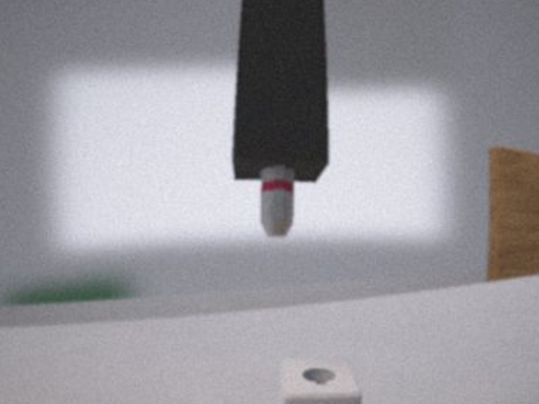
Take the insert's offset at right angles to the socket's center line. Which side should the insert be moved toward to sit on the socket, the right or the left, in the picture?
right

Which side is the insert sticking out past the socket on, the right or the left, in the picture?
left

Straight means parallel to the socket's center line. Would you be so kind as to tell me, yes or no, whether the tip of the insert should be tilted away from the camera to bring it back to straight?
Yes

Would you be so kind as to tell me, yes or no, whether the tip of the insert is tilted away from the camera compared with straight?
No
